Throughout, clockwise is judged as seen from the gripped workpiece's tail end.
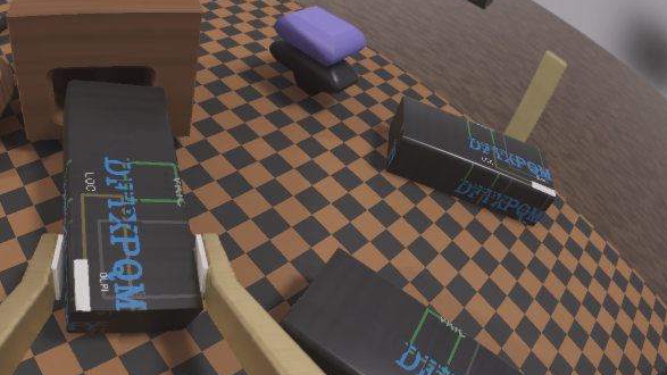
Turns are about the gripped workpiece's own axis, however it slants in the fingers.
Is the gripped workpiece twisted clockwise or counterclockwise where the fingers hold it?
Clockwise
